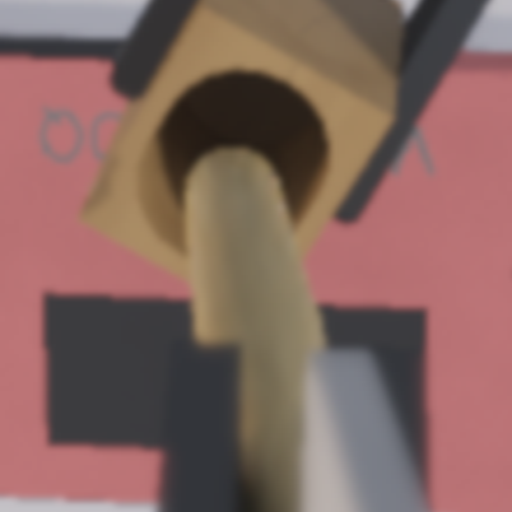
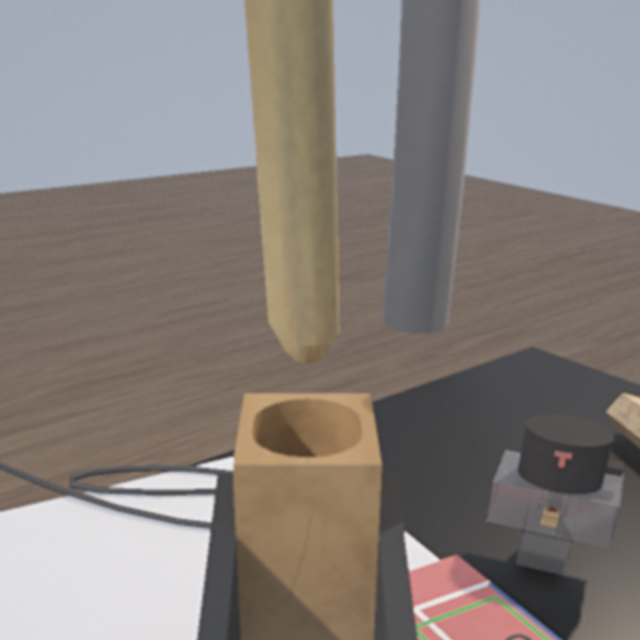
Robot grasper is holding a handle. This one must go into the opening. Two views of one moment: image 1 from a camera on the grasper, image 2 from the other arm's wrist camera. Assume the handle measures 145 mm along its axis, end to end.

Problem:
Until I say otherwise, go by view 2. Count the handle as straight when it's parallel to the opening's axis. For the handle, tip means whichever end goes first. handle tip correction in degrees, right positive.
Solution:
-2

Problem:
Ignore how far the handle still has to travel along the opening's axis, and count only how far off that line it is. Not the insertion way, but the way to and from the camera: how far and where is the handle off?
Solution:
1 mm too close to the camera

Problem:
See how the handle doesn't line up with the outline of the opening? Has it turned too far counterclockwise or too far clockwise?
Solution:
counterclockwise

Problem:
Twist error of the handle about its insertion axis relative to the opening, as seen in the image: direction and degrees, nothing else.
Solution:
counterclockwise 29°

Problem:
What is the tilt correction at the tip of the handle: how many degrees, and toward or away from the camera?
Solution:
11° toward the camera
